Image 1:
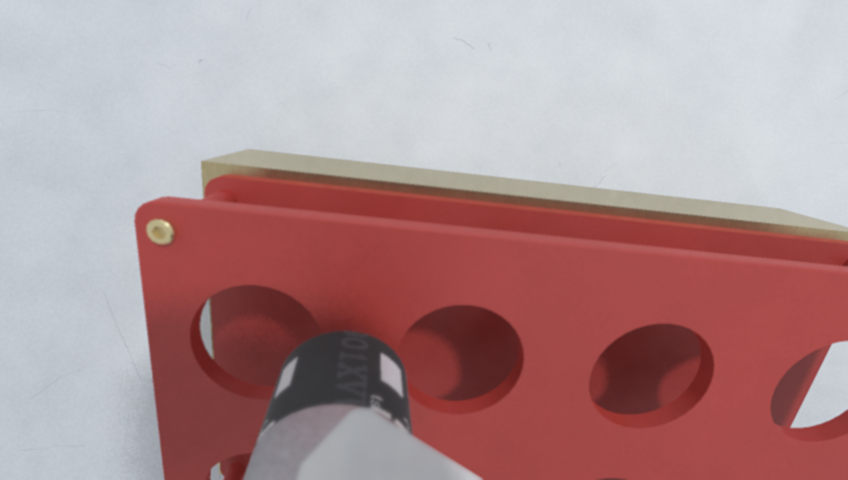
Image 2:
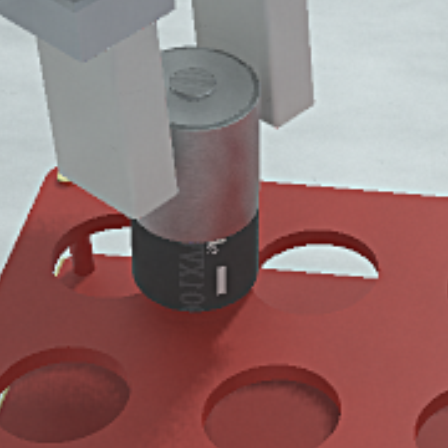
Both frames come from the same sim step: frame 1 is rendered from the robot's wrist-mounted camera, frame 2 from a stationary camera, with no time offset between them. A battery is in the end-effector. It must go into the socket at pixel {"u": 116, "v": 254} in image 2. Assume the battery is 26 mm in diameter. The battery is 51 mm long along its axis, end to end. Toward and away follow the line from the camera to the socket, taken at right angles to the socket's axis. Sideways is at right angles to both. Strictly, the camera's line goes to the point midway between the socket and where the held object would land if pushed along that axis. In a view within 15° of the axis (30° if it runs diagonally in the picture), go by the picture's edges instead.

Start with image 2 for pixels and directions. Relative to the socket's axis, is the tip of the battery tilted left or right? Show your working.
Tip at (195,269)
50 mm back along its center line: (192,86)
If it were straight, that would be at (170,79)
The difference has a component of 20.5 px right
At about 5.23 px/mm, that's 20.5 / 5.23 = 3.9 mm
Its tail end leans asin(3.9 / 50) = 4° that way, so its tip points left
So: left

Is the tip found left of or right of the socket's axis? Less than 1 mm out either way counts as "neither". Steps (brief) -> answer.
Tip at (195,269), socket at (116,254)
Gap along the axis ≈ 2.8 mm
Pushed straight in, it lands at (196,279)
Its miss has a component of 75.7 px right
Scale that way ≈ 4.84 px/mm
Offset = 75.7 / 4.84 = 15.6 mm
So: right

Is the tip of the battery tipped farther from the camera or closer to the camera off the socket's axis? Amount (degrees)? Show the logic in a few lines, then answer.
Tip at (195,269)
50 mm back along its center line: (192,86)
If it were straight, that would be at (170,79)
The difference has a component of 8.5 px closer to the camera
At about 3.07 px/mm, that's 8.5 / 3.07 = 2.8 mm
Its tail end leans asin(2.8 / 50) = 3° that way, so its tip points farther from the camera
So: 3 degrees farther

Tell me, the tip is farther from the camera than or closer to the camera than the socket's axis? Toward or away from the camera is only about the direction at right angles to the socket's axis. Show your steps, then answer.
Image 2: tip at (195,269), socket at (116,254)
Image 1: tip at (344,383), socket at (257,345)
Let g be the gap along the axis, d the offset away from image 2's camera, and s the offset to the right in image 2
s ≈ 15.6 mm
In image 2 it looks -5.6 mm out along the axis: 0.76 g + 0.65 d - 0.01 s = -5.6
In image 1 it looks -1.4 mm out along the axis: 0.62 g - 0.53 d - 0.58 s = -1.4
Solving: g = 2.6 mm, d = -11.4 mm
So: closer
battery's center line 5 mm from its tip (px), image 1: (342,400)
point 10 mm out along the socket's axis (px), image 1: (237,376)
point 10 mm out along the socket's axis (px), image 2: (111,218)
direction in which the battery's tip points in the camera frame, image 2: [-0.15, 0.72, 0.68]
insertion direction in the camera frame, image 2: [-0.06, 0.74, 0.67]
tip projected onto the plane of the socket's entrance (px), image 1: (346,375)
